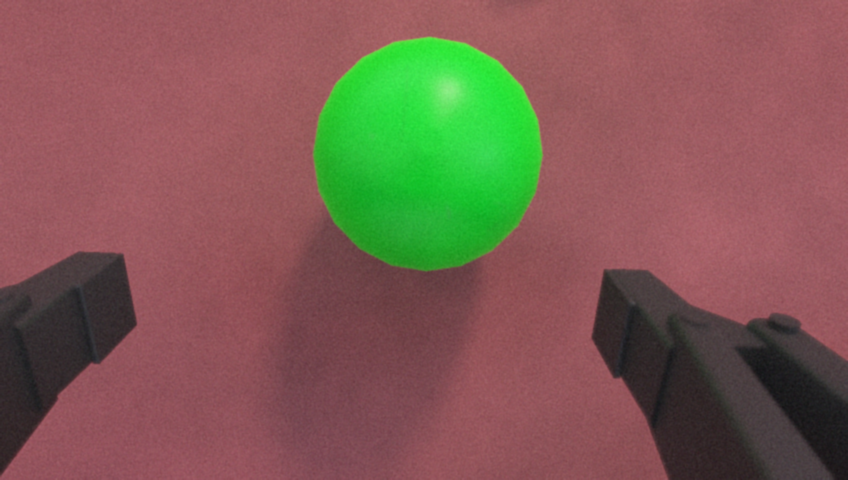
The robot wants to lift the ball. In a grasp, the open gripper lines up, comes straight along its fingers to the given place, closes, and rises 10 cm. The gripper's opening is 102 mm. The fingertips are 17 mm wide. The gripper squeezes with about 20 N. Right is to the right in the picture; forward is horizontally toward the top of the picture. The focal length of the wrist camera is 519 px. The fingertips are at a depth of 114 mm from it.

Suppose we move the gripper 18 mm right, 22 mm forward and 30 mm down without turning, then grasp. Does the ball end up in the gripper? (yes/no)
yes
